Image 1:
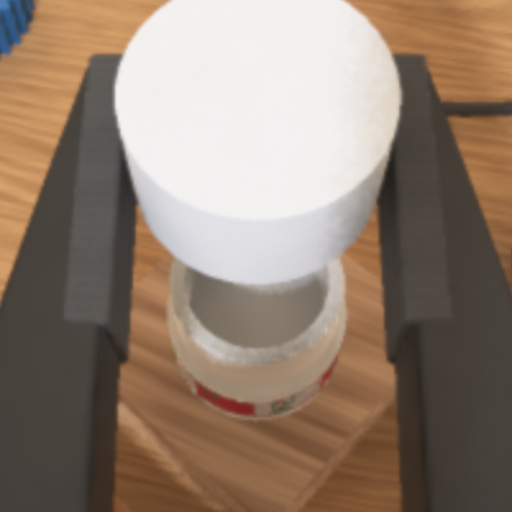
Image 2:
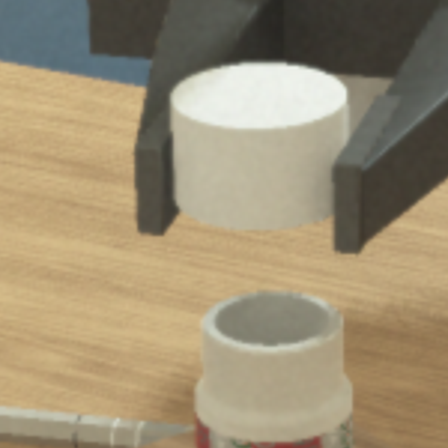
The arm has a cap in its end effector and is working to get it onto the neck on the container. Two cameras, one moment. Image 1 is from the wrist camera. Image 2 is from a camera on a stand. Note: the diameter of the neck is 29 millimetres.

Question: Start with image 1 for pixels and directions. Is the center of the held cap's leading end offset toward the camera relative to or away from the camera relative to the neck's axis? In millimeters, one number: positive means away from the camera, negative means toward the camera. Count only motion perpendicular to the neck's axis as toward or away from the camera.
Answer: +5
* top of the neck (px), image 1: (256, 280)
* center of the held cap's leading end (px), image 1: (257, 169)
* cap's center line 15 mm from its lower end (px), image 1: (257, 114)
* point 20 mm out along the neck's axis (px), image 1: (257, 231)
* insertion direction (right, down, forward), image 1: [0.00, 0.57, 0.82]
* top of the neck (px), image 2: (272, 320)
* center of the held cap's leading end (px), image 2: (261, 196)
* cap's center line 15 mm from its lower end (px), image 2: (260, 125)
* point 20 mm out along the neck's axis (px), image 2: (270, 230)
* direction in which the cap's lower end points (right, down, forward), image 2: [0.01, 0.88, 0.47]
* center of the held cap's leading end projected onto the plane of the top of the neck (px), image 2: (265, 331)
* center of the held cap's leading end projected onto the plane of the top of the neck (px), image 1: (256, 250)
